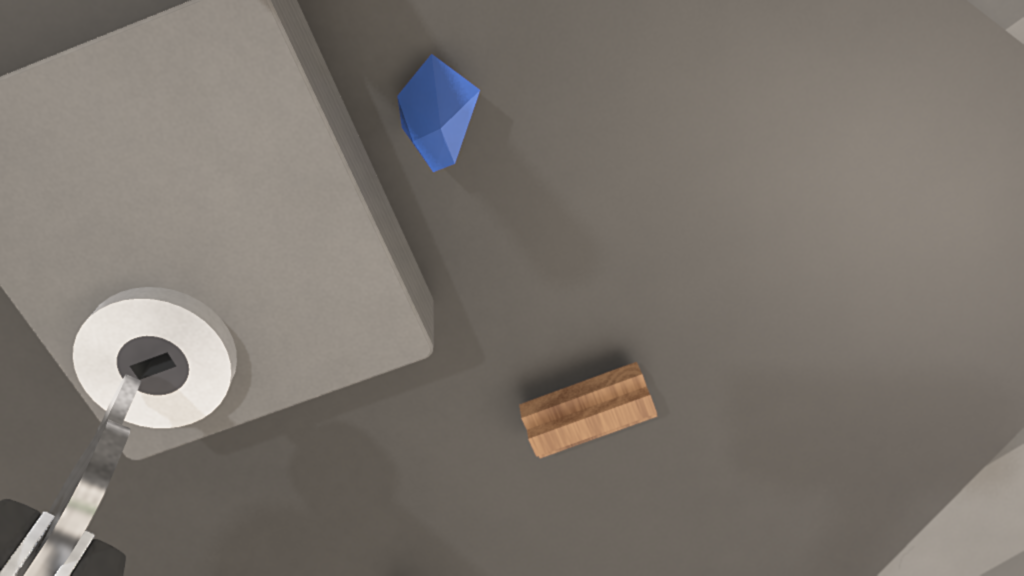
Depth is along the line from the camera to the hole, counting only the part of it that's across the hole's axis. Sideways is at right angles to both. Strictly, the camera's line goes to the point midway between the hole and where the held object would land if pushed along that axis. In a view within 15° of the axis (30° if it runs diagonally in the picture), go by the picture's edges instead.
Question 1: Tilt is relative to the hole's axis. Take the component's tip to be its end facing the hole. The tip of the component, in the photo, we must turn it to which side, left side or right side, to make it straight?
right
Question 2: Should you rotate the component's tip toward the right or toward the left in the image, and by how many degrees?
Toward the right, 5°
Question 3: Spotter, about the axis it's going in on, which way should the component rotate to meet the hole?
Clockwise
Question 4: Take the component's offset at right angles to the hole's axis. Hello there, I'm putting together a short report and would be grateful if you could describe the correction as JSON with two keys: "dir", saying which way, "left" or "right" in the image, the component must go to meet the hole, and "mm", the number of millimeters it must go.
{"dir": "right", "mm": 2.0}
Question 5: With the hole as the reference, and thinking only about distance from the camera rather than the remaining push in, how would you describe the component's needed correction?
Closer to the camera
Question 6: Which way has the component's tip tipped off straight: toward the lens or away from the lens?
Toward the lens, by 3°.
